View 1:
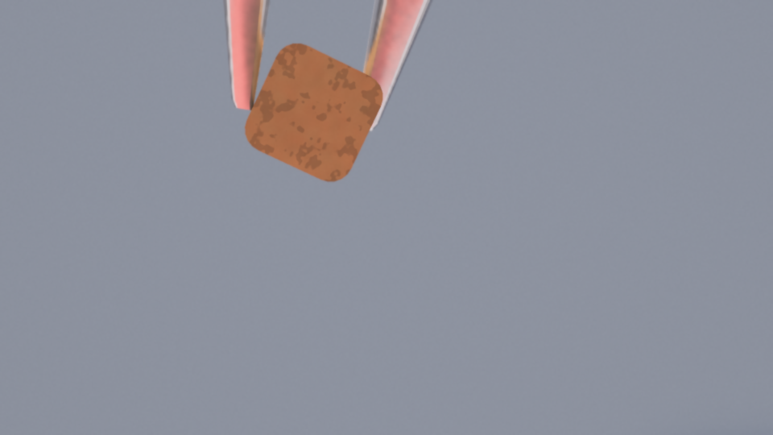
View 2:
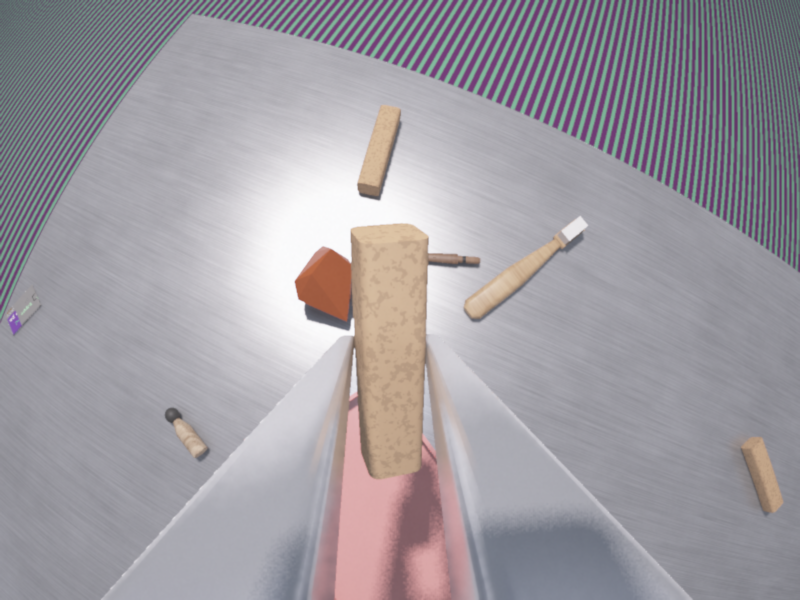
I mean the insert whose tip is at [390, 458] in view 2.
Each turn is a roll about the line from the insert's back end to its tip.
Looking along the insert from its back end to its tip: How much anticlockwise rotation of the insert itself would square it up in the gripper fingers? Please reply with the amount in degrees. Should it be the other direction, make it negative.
-16
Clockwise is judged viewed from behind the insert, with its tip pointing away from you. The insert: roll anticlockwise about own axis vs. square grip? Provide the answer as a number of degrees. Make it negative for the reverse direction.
16
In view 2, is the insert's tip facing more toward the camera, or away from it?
away
